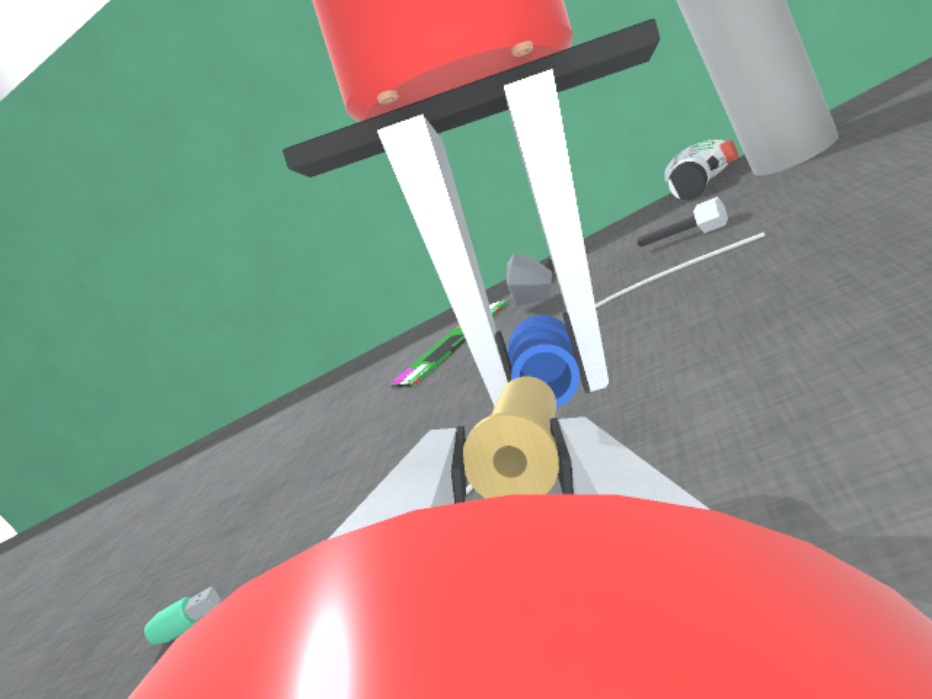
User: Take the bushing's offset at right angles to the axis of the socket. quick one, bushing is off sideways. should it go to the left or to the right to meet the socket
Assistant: to the right
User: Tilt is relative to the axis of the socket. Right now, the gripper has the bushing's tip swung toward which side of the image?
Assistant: Right
